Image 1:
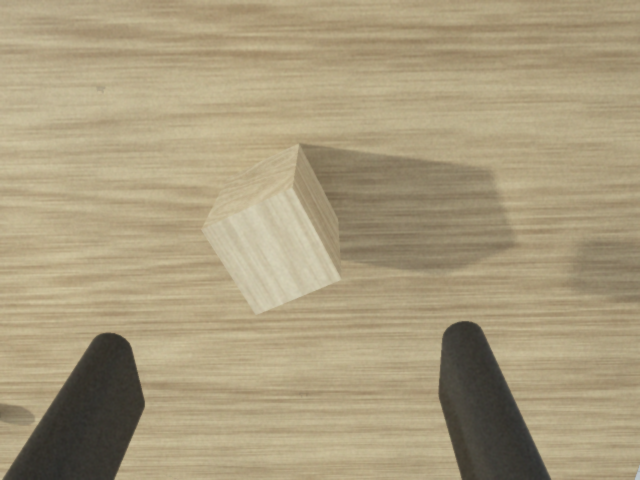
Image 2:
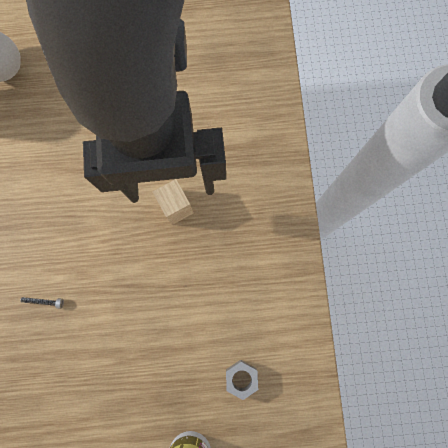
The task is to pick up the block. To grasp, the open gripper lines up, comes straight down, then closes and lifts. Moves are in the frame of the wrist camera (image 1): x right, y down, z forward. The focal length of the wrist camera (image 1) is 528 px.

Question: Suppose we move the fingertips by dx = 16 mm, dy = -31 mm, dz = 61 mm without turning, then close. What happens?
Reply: A finger hits the block on the way in.

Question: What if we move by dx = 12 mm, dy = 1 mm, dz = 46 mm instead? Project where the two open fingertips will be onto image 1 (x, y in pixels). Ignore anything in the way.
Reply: [232, 338] and [443, 331]

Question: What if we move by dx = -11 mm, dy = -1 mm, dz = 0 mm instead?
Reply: [89, 367] and [386, 358]

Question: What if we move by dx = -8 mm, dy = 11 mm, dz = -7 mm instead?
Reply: [85, 438] and [404, 430]

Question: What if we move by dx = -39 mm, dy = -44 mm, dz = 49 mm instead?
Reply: [66, 186] and [271, 178]

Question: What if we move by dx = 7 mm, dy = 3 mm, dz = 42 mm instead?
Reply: [215, 345] and [431, 338]

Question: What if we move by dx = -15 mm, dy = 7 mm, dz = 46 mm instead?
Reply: [141, 357] and [351, 351]
